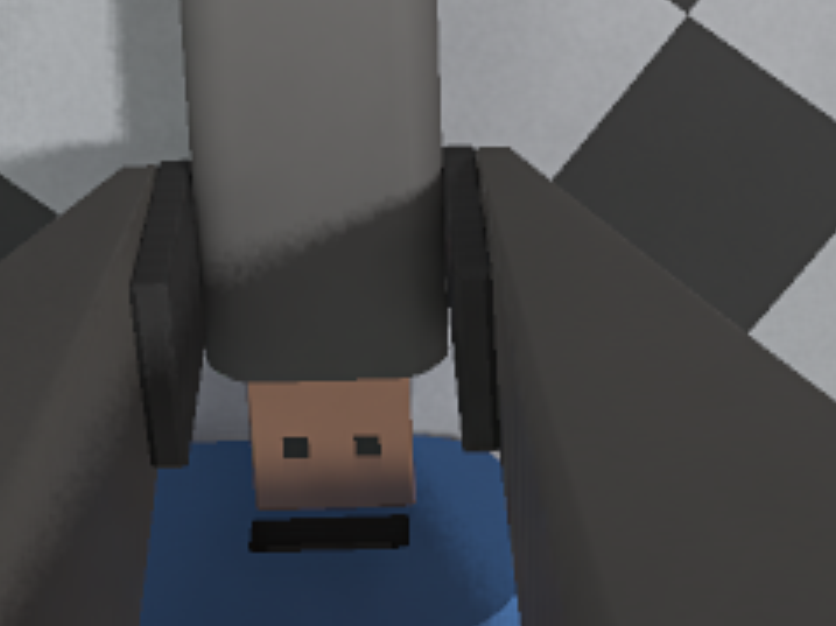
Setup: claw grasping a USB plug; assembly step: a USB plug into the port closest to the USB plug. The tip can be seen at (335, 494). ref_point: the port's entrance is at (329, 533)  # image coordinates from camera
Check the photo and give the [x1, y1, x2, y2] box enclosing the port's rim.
[247, 514, 409, 553]
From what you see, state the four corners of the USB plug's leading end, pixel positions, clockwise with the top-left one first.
(258, 481), (414, 476), (415, 507), (255, 512)
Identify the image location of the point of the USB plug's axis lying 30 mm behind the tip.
(315, 135)
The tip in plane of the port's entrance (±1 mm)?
No
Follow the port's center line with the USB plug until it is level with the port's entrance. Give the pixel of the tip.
(339, 535)
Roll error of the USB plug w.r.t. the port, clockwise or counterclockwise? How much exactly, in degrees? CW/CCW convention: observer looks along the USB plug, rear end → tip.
Counterclockwise, 2°
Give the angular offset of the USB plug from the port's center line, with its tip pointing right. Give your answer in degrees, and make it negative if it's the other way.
-1
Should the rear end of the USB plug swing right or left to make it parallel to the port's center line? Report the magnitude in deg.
Left, 1°
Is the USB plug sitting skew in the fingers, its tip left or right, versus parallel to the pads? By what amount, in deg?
Left, 1°
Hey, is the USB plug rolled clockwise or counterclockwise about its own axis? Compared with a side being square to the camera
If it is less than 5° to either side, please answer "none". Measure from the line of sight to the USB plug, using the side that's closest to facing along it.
none
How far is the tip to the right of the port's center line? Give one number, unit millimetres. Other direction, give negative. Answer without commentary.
0.8
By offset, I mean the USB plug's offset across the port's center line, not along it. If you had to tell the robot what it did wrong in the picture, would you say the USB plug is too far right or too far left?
I'd say it's too far right.
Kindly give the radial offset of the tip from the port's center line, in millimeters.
0.8 mm
